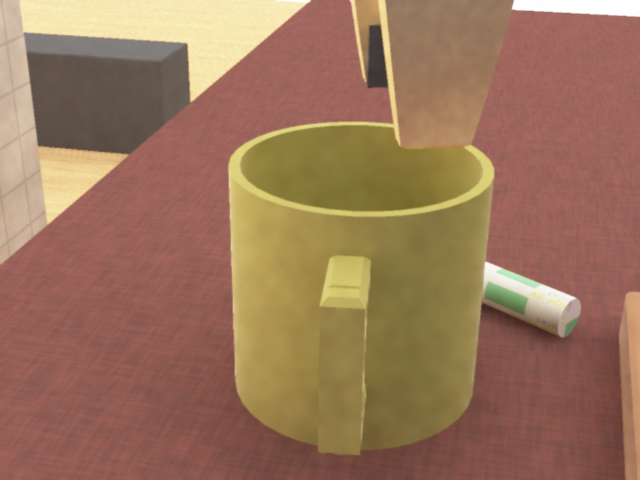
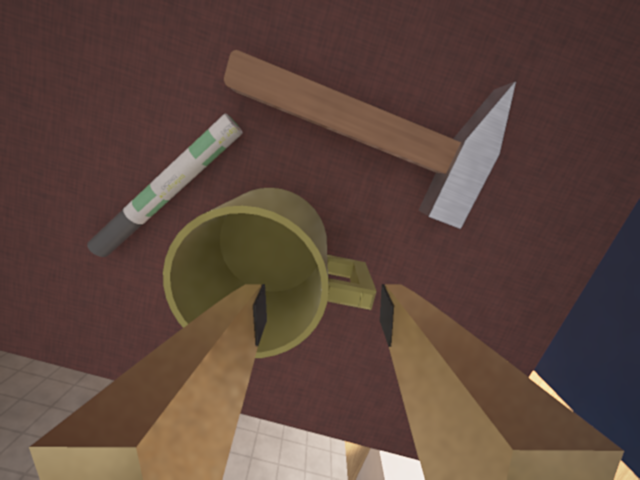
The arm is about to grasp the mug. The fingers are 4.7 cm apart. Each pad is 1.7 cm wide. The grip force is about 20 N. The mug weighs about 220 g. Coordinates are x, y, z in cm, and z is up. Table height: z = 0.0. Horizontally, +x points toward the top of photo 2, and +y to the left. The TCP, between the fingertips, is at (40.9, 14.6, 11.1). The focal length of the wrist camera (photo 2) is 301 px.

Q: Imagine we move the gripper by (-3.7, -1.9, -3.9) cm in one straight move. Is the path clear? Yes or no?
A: No

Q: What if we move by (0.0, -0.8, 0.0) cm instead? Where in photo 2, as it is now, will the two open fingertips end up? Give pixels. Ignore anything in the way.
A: (286, 302) and (400, 302)

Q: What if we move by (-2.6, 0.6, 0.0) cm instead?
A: (255, 356) and (363, 357)
